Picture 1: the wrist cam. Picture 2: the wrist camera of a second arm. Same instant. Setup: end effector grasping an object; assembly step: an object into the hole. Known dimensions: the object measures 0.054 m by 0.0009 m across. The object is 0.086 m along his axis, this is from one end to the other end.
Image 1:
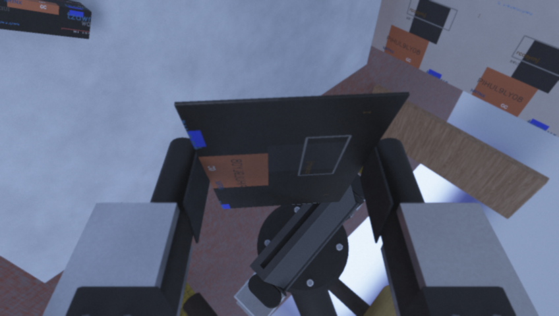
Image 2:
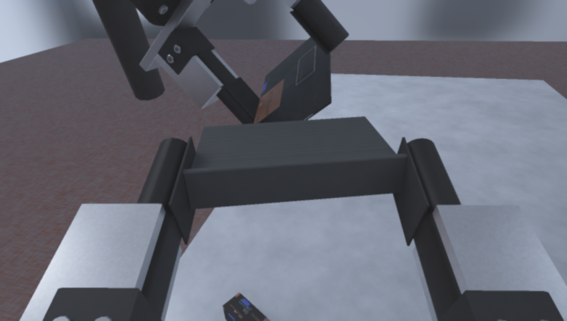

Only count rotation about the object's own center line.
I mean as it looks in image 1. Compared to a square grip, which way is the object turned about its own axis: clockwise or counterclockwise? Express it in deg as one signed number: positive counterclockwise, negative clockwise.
4
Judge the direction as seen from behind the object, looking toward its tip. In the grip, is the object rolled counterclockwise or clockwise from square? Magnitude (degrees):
4 deg counterclockwise
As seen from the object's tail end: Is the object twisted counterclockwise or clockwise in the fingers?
Counterclockwise
